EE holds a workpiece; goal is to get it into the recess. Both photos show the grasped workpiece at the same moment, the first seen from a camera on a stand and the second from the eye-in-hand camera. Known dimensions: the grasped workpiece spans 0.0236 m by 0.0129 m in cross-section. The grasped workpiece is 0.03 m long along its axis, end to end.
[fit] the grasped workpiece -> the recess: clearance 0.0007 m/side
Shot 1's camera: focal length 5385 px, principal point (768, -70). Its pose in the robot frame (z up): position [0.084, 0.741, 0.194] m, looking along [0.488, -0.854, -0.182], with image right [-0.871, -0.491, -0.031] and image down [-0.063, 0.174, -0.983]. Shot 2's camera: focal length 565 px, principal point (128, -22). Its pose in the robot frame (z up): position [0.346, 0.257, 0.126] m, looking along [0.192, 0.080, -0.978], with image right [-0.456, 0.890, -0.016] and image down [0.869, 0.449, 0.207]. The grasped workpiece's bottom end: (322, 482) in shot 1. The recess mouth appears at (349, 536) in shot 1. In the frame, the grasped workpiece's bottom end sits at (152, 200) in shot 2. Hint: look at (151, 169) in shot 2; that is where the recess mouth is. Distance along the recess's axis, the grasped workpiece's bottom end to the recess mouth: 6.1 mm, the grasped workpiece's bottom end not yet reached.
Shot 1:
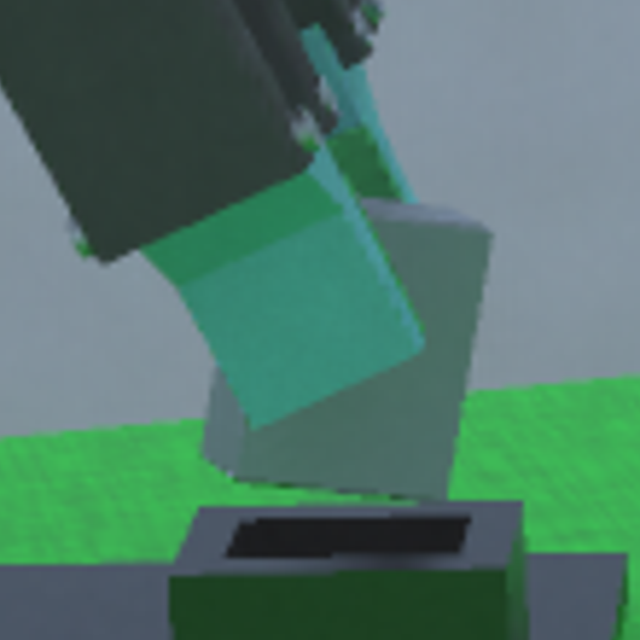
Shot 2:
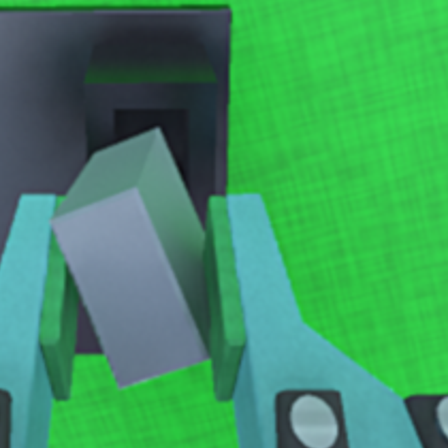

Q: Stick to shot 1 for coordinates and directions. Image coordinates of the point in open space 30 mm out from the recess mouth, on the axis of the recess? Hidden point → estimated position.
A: (336, 261)

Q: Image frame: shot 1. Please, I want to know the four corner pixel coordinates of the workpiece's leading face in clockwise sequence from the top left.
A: (205, 460), (402, 481), (438, 504), (238, 483)

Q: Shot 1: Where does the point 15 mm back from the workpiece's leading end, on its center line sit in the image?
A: (346, 343)

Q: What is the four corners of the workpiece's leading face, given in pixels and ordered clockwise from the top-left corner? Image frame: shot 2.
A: (99, 154), (157, 131), (207, 247), (148, 268)

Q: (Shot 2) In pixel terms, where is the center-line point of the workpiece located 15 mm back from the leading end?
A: (142, 238)

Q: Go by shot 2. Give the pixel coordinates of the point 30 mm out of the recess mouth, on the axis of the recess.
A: (156, 284)

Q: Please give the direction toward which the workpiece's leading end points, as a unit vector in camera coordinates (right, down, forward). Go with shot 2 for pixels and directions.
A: [0.16, -0.01, 0.99]

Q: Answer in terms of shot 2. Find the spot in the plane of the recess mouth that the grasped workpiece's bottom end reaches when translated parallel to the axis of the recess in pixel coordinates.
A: (151, 181)

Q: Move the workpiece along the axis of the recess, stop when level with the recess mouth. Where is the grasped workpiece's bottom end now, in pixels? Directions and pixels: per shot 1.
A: (324, 537)

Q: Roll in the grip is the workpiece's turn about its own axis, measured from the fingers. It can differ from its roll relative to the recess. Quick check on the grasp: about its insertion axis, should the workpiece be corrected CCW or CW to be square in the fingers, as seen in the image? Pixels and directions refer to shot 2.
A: CW

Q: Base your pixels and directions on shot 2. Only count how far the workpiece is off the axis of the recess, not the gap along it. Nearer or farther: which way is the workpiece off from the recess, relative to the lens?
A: Farther

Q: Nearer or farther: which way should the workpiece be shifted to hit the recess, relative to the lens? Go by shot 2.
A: Nearer

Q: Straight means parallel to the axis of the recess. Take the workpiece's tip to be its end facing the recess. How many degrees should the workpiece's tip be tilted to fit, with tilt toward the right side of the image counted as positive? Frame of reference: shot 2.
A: -7°

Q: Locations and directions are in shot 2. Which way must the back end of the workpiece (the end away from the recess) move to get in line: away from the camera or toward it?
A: Away from the camera

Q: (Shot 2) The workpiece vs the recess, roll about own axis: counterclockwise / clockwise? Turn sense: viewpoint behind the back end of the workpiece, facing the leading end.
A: counterclockwise

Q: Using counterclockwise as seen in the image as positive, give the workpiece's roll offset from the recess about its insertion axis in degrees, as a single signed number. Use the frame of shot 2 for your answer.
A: 24

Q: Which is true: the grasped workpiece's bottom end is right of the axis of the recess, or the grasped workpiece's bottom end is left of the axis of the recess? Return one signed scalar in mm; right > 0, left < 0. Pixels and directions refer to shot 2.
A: 0

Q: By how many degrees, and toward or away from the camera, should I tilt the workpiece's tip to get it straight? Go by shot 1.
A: 7 degrees, away from the camera.

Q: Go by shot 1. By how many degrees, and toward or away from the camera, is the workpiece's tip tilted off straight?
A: 7 degrees, toward the camera.

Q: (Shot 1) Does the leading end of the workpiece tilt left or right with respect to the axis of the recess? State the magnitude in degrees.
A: 12° left
